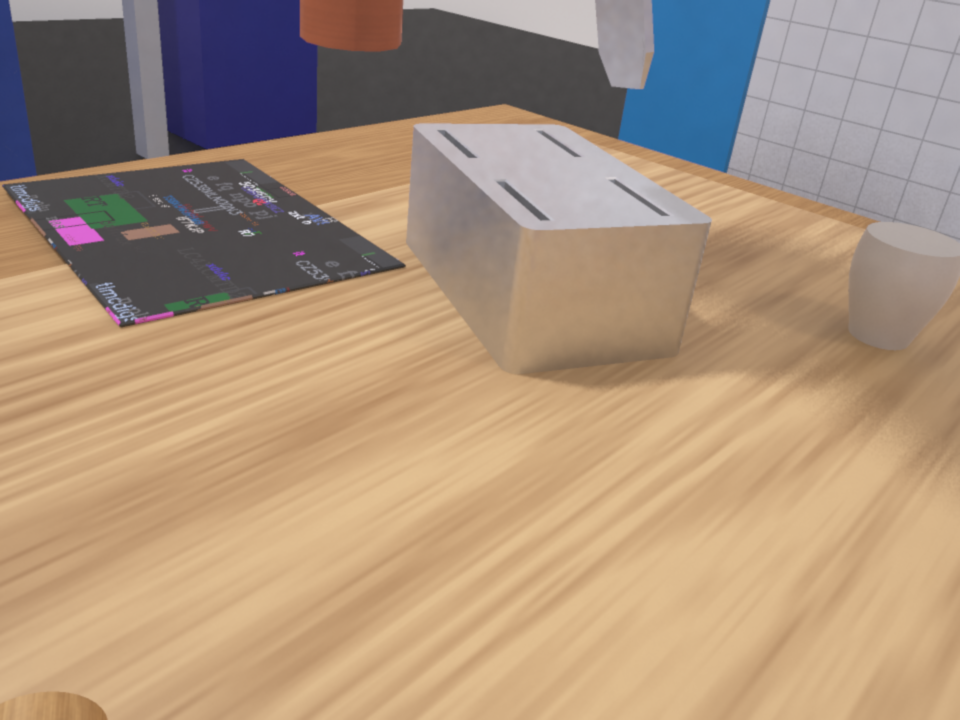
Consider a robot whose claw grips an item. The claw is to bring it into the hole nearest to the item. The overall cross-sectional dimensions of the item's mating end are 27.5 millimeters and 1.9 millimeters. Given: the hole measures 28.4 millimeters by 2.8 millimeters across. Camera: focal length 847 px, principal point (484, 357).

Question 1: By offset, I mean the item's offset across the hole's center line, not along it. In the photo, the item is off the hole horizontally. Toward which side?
The left side
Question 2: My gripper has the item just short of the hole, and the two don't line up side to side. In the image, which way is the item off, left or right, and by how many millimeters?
Left, 8 mm
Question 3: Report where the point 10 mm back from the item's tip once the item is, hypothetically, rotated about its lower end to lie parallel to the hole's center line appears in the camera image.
(635, 43)
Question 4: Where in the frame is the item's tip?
(626, 87)
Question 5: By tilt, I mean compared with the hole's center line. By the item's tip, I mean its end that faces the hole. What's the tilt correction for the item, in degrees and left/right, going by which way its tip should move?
14.5° left
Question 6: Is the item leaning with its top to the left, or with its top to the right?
Top to the left
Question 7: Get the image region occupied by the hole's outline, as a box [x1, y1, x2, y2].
[606, 177, 671, 215]
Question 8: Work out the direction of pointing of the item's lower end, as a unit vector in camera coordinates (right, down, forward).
[0.13, 0.92, 0.37]
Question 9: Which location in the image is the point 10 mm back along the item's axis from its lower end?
(624, 42)
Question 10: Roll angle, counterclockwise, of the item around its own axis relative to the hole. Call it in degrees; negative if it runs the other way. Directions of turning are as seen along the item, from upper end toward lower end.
-6.6
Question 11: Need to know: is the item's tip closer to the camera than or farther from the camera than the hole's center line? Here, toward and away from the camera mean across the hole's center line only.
Closer
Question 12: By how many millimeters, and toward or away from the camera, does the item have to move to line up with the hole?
6 mm away from the camera.
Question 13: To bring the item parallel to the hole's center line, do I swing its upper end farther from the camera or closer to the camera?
Closer
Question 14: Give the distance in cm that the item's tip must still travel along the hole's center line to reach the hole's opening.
2.7 cm
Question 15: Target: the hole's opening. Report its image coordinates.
(637, 195)
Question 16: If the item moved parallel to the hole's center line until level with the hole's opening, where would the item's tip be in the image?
(606, 197)
